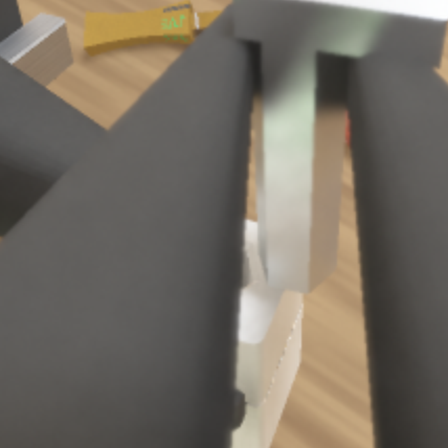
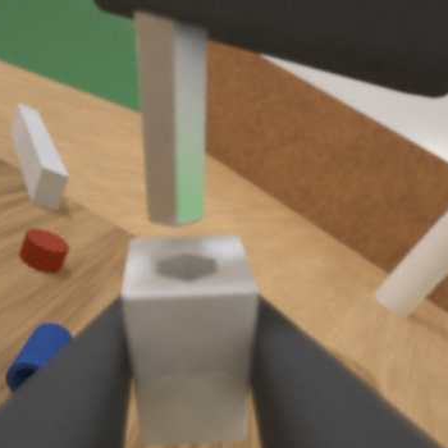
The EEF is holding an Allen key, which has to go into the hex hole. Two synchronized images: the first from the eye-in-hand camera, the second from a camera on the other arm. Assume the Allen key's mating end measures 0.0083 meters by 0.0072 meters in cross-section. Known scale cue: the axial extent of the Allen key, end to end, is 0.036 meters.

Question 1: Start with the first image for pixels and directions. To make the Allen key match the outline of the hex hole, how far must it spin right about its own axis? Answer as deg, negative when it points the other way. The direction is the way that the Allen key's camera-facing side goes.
-4
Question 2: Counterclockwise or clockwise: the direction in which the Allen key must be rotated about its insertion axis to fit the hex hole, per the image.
clockwise
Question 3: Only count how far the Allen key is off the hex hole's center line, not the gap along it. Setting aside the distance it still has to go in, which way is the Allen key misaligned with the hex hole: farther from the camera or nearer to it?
Nearer
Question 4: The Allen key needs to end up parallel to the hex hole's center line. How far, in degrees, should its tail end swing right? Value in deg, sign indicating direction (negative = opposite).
+1
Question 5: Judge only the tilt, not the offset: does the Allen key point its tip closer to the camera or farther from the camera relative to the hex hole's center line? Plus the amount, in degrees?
1 deg farther
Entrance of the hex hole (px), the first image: [215, 266]
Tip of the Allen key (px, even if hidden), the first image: [296, 264]
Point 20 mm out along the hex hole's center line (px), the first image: [204, 123]
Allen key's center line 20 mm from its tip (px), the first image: [298, 117]
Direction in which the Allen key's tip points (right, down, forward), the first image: [-0.03, 0.80, 0.59]
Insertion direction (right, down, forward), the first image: [-0.04, 0.82, 0.58]
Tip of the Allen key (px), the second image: [174, 217]
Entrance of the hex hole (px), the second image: [187, 262]
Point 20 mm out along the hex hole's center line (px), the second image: [181, 66]
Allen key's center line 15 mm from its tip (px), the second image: [171, 89]
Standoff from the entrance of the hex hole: 2.4 mm
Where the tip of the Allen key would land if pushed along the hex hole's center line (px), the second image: [175, 234]
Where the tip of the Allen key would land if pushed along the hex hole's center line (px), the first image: [296, 279]
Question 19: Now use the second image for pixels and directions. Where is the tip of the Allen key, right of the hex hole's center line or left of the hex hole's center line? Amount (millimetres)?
1.4 mm left
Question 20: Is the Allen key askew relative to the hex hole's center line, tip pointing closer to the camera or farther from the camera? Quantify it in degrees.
0 deg
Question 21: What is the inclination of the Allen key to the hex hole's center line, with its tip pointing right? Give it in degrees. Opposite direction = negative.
-1
